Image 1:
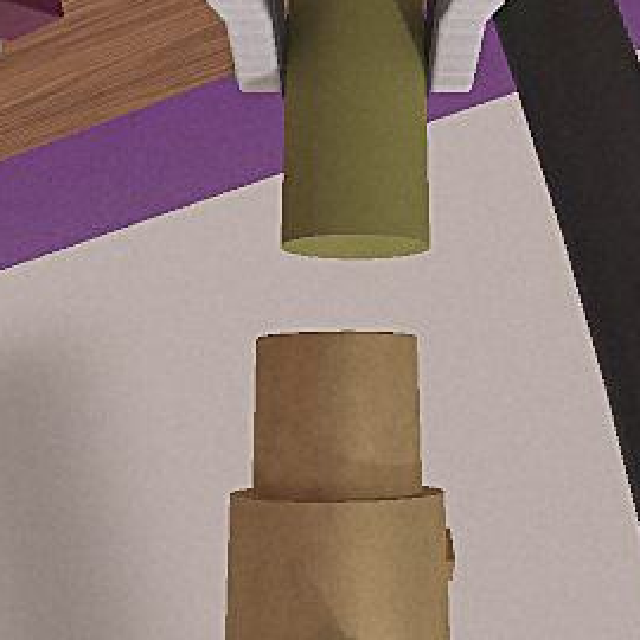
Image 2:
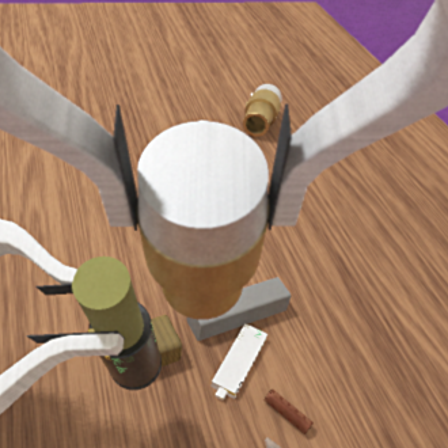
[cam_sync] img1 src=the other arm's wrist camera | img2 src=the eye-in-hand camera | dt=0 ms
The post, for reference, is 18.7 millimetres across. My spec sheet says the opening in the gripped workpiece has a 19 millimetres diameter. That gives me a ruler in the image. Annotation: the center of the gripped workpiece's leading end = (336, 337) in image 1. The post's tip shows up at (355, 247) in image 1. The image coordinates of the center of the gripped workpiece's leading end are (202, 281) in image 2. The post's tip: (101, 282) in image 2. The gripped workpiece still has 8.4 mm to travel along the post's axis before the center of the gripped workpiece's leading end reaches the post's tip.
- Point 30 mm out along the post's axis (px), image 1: (355, 513)
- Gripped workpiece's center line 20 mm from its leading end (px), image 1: (337, 478)
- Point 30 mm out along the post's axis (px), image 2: (82, 237)
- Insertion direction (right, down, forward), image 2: [0.00, 0.49, 0.87]
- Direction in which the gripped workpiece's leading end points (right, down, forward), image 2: [0.00, 0.50, 0.87]
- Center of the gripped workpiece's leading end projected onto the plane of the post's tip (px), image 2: (202, 291)
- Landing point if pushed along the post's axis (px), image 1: (337, 282)
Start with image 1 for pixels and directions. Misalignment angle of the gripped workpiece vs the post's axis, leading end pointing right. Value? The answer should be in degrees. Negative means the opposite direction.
-1
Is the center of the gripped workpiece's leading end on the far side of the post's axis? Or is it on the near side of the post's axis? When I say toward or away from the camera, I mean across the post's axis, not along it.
Far side
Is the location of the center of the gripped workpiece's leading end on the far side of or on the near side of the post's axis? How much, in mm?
Far side, 33 mm
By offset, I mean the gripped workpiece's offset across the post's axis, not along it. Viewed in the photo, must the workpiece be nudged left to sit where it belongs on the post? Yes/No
No
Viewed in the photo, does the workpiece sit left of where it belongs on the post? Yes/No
Yes
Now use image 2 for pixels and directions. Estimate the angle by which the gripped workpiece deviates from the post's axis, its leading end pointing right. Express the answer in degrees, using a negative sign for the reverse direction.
0
